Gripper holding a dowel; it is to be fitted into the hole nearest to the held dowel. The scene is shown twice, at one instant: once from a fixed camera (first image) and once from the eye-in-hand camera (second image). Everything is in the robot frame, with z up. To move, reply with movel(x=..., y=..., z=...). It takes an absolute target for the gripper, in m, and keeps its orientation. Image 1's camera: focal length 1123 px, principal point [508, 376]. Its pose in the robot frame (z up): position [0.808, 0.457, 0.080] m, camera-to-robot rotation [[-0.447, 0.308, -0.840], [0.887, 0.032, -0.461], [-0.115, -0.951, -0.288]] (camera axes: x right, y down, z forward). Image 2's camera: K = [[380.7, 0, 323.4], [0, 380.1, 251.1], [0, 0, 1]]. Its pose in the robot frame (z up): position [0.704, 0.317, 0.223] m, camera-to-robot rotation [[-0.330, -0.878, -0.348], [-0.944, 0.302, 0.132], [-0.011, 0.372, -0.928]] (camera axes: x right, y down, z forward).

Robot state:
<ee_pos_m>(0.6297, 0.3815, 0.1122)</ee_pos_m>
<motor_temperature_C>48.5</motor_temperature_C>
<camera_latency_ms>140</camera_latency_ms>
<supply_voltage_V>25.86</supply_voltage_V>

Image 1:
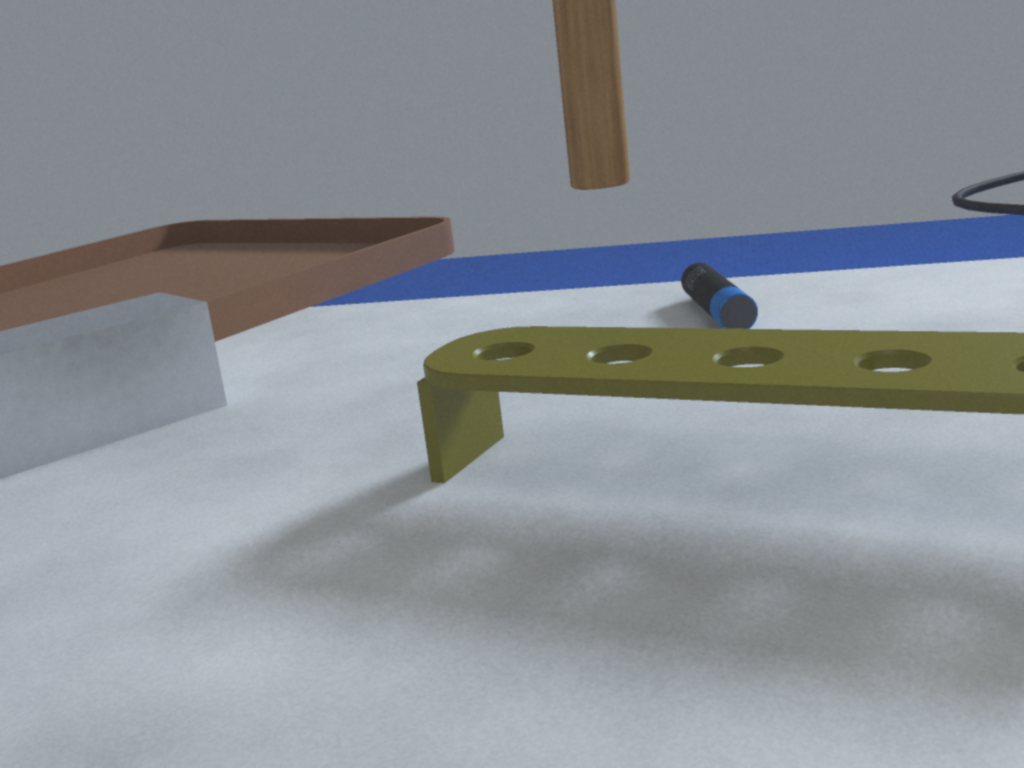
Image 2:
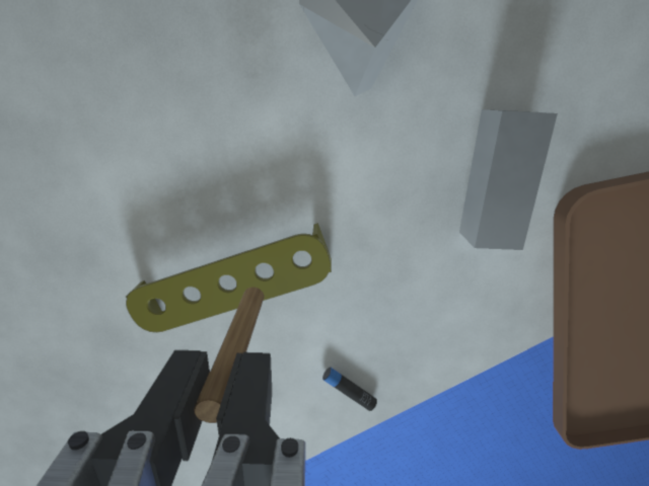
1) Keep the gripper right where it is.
movel(x=0.6297, y=0.3815, z=0.1122)
